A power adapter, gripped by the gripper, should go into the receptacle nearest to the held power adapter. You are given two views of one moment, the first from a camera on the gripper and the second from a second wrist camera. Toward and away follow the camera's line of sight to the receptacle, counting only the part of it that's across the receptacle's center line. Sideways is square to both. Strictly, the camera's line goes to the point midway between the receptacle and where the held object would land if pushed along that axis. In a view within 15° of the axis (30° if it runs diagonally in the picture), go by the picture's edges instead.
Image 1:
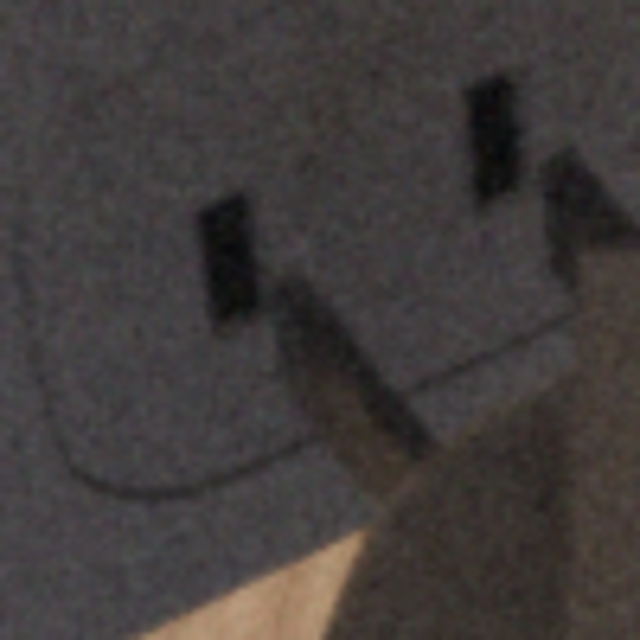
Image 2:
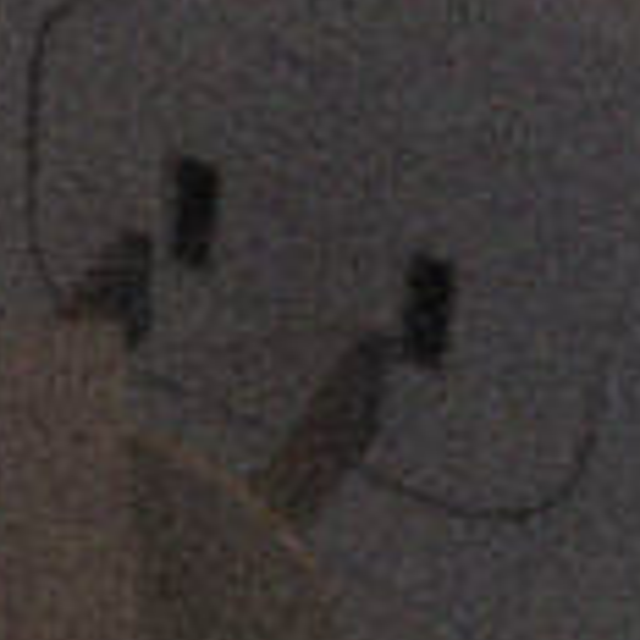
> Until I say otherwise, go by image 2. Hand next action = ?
It's lined up and straight, so guide it straight in.
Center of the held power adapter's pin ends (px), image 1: (423, 265)
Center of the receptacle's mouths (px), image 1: (369, 203)
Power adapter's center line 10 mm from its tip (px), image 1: (547, 414)
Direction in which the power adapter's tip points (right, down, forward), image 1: [-0.53, -0.67, 0.53]
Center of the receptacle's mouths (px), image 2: (305, 265)
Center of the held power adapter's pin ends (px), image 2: (258, 323)
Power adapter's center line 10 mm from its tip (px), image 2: (152, 458)
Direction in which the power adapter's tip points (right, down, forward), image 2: [0.54, -0.69, 0.48]
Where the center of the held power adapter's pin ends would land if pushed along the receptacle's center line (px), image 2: (303, 267)
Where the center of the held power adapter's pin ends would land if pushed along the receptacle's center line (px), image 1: (370, 201)
